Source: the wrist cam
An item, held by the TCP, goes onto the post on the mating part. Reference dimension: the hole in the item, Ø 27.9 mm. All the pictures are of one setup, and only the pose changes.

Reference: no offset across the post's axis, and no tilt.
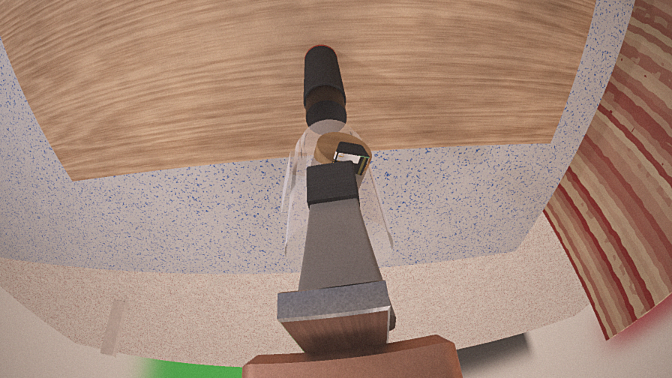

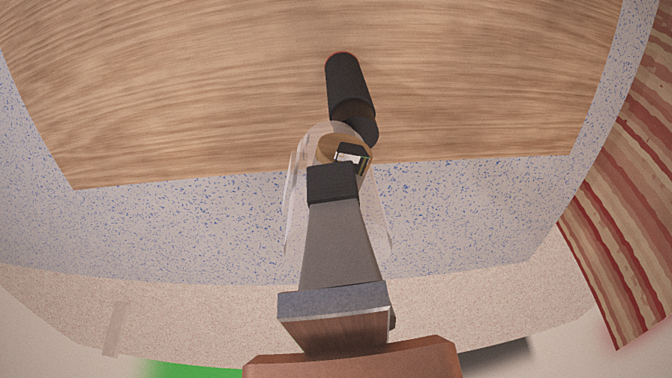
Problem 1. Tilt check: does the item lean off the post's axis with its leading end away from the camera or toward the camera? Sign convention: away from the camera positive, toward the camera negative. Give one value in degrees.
0
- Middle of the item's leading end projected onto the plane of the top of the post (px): (330, 140)
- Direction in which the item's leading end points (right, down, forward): [-0.05, -0.69, 0.72]

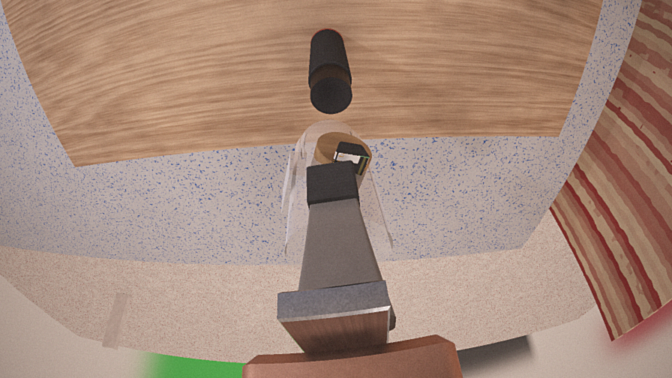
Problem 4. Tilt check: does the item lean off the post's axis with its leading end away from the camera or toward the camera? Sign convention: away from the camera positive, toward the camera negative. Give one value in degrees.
0
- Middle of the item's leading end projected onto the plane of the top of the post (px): (327, 115)
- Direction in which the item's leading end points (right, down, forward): [-0.07, -0.70, 0.71]

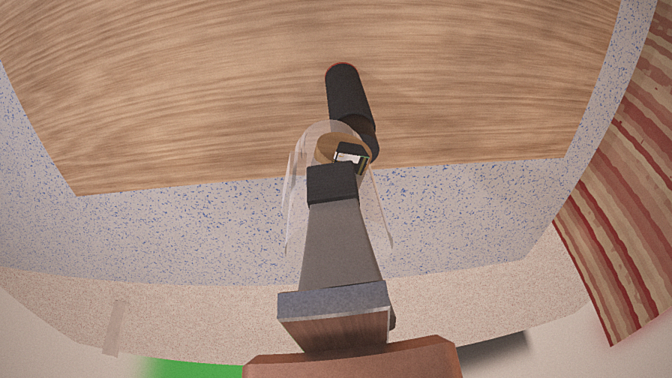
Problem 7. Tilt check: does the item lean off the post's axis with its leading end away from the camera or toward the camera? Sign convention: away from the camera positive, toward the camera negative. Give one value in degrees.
+1
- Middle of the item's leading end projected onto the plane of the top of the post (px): (328, 138)
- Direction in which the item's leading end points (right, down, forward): [-0.07, -0.70, 0.71]
